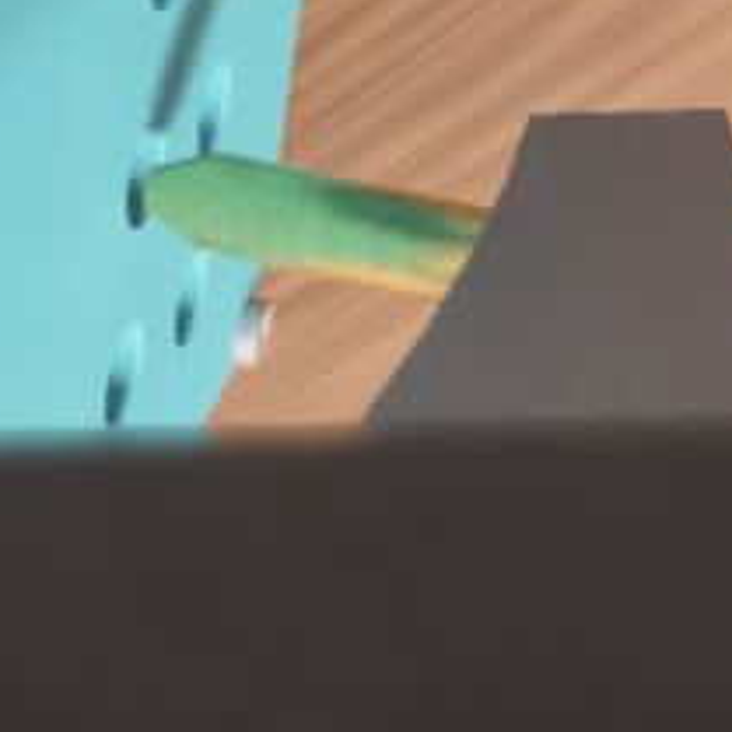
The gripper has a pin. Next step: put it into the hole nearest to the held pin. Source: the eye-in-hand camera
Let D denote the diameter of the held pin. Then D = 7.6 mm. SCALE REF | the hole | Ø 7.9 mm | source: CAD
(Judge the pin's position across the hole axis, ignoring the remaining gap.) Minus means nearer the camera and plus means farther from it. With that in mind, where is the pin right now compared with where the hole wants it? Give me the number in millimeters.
-2.5 mm

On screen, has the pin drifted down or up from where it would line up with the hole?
Down
